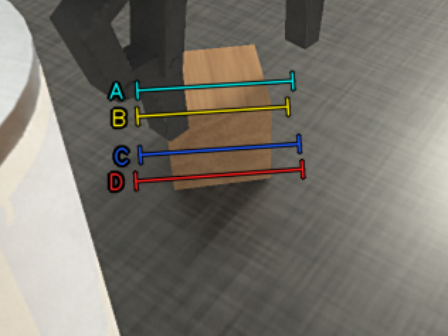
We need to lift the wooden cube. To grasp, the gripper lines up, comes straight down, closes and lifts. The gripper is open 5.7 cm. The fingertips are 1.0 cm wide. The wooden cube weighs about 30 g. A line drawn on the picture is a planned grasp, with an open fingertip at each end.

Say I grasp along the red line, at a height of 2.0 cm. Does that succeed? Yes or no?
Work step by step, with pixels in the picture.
Open fingertips: [135, 181] and [302, 169]
Way in: clear.
Between the pads: nothing. They close 0.8 cm to the side of it.
Answer: No
